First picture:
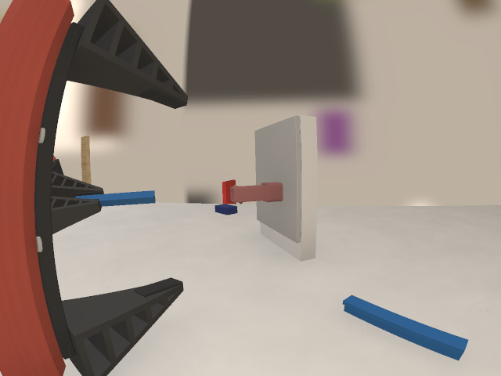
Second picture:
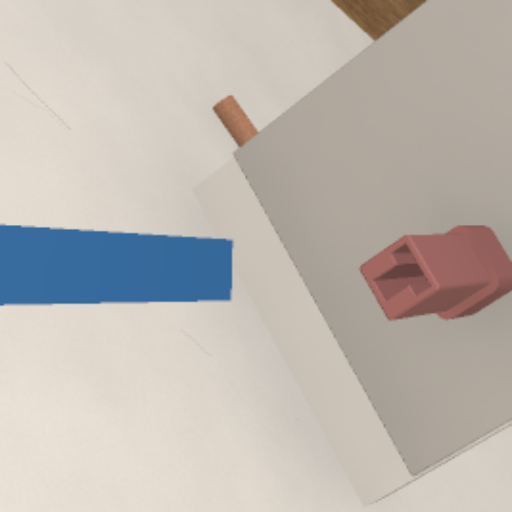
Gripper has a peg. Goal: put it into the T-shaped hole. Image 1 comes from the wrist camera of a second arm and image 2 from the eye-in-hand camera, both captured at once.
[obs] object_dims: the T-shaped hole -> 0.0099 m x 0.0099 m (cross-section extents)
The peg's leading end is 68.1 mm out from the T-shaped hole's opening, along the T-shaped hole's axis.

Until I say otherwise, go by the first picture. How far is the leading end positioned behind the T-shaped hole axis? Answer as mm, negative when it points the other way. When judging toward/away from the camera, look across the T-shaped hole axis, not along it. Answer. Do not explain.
3.3
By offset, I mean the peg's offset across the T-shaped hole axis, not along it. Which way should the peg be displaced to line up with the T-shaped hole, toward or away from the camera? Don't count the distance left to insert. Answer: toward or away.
toward
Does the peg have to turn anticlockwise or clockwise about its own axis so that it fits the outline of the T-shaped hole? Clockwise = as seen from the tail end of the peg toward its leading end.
anticlockwise
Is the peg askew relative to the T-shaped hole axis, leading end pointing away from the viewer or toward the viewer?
toward
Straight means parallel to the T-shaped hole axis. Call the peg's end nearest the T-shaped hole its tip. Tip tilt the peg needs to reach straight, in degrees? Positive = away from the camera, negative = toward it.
+3°
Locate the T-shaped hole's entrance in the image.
x=232, y=194
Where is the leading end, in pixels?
x=154, y=197
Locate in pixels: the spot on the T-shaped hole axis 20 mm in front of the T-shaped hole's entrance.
x=210, y=196
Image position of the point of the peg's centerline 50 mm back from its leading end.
x=101, y=201
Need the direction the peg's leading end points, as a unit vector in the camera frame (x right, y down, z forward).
[0.96, -0.06, 0.29]
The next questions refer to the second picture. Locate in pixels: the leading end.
x=206, y=269
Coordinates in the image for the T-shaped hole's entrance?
x=398, y=277
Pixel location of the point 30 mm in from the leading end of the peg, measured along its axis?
x=65, y=266
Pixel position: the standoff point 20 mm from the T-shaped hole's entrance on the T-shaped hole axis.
x=354, y=281
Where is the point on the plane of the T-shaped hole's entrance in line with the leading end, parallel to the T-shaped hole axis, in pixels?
x=395, y=259
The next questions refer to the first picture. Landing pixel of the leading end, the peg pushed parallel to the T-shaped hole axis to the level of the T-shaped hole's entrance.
x=231, y=192
